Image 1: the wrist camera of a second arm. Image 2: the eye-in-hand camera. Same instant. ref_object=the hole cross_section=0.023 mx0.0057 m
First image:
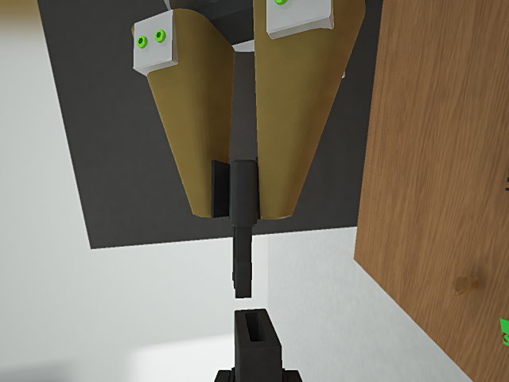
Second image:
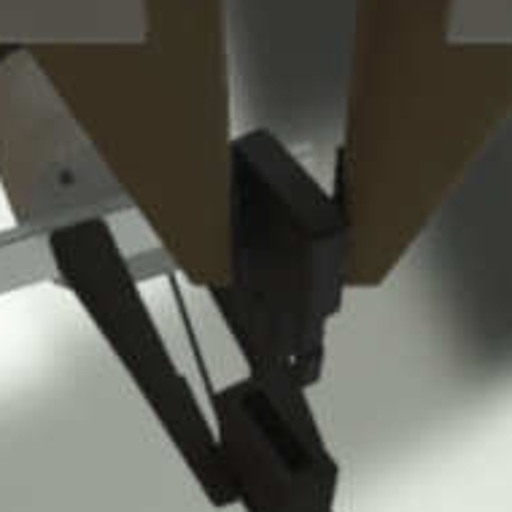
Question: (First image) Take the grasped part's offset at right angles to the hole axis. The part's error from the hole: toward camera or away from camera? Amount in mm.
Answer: Toward camera, 7.2 mm.
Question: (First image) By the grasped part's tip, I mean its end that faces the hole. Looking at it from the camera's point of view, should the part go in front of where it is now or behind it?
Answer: behind
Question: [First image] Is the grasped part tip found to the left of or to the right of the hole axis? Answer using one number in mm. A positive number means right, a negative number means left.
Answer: -4.8
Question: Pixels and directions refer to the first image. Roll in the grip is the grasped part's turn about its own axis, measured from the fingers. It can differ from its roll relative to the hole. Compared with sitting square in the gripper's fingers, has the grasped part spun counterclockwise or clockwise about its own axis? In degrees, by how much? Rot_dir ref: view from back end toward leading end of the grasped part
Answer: Counterclockwise, 31.4°
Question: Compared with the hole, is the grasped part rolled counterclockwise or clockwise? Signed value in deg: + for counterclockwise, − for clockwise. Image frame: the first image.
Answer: 0.1
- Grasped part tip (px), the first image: x=241, y=287
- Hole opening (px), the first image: x=254, y=325
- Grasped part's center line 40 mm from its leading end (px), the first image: x=241, y=173
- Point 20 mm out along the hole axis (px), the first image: x=254, y=271
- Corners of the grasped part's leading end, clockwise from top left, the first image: x=232, y=279, x=245, y=278, x=251, y=297, x=235, y=298
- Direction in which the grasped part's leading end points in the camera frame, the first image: [0.00, 1.00, -0.04]
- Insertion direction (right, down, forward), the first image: [0.01, 1.00, -0.04]
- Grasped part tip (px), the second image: x=283, y=351
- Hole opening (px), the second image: x=275, y=429
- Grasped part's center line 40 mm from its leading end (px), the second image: x=287, y=192
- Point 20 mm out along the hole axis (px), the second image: x=277, y=374
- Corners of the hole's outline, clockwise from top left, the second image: x=237, y=398, x=259, y=387, x=315, y=463, x=292, y=475
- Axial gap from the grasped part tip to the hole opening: 16.3 mm
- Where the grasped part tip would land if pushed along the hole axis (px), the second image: x=281, y=397
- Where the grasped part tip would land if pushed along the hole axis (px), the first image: x=241, y=335
